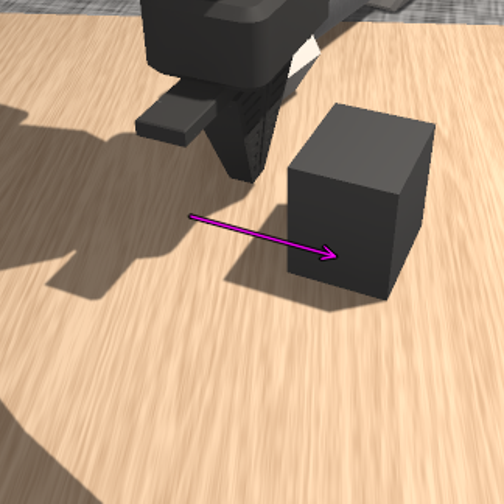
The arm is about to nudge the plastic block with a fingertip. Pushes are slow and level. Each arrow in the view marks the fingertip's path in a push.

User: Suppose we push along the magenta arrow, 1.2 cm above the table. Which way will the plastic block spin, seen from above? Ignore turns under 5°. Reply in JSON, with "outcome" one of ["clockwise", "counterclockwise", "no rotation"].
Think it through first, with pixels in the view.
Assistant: The push goes from (190, 216) to (334, 256).
In the view, it goes mostly right.
The center of mass is at (360, 198). Projected to the push's height, it's at (358, 221).
The push's line passes below the center of mass.
Pushing right, below the center of mass, turns it counterclockwise.
Answer: {"outcome": "counterclockwise"}
